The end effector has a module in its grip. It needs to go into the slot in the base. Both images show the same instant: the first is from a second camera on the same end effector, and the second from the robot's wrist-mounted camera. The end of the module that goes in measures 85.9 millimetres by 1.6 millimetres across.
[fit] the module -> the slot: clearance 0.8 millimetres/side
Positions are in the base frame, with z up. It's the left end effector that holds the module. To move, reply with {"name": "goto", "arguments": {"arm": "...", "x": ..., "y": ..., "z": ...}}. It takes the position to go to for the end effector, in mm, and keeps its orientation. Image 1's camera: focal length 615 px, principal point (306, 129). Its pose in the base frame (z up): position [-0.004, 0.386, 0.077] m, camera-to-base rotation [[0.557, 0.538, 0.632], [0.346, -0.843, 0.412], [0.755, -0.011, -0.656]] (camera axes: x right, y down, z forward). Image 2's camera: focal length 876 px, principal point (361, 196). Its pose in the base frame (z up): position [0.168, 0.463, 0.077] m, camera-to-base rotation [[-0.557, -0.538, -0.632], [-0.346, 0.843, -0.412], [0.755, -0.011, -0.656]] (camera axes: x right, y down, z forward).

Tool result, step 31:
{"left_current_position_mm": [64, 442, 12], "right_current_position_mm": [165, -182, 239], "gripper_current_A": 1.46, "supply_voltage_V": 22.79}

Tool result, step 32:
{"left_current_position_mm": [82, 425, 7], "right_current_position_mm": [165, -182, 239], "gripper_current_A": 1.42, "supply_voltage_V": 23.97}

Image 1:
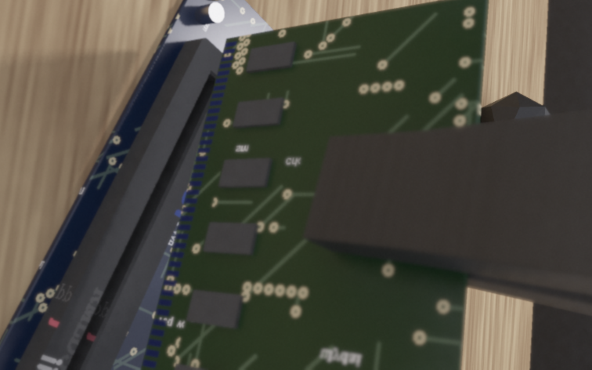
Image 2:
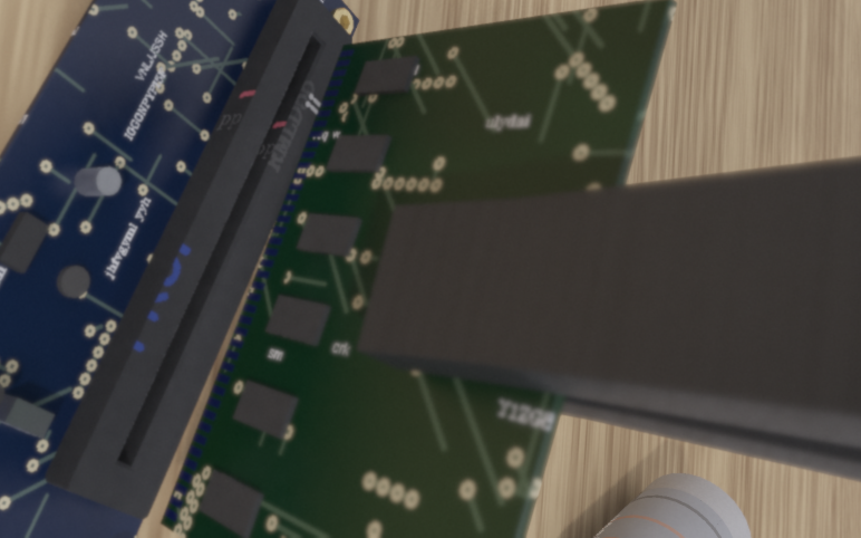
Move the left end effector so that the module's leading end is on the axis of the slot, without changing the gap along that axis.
{"name": "goto", "arguments": {"arm": "left", "x": 82, "y": 417, "z": 7}}

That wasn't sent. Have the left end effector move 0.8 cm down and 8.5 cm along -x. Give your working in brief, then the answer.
Now at [82, 425, 7]
Move by [-85, 0, -8]
x: 82 - 85 = -3
y: 425 + 0 = 425
z: 7 - 8 = -1
Answer: {"name": "goto", "arguments": {"arm": "left", "x": -3, "y": 425, "z": -1}}
